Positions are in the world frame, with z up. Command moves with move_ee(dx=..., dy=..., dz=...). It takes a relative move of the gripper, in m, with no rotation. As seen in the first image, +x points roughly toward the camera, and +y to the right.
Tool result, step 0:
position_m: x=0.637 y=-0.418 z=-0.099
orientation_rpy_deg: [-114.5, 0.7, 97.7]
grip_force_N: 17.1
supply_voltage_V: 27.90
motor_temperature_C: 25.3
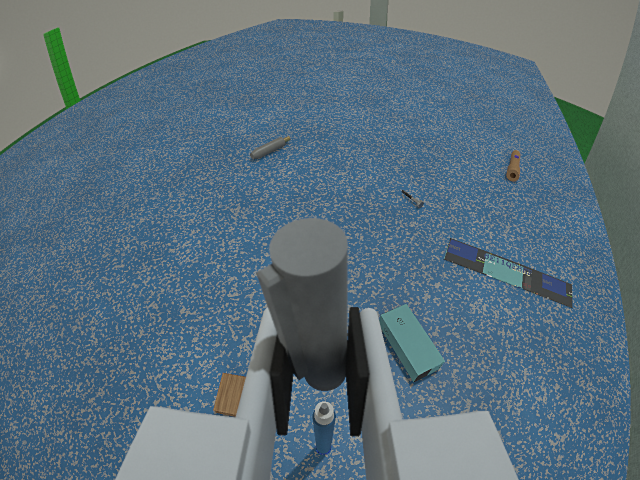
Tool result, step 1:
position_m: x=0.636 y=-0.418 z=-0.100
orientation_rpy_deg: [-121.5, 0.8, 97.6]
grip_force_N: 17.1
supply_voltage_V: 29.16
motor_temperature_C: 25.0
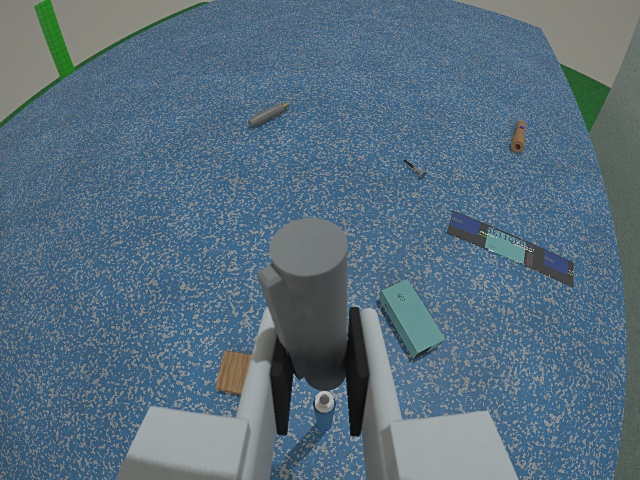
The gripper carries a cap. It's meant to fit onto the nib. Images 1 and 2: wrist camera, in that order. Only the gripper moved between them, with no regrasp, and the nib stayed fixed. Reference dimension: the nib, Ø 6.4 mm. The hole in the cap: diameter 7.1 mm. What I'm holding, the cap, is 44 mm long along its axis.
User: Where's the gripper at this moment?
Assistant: x=0.636 y=-0.418 z=-0.100
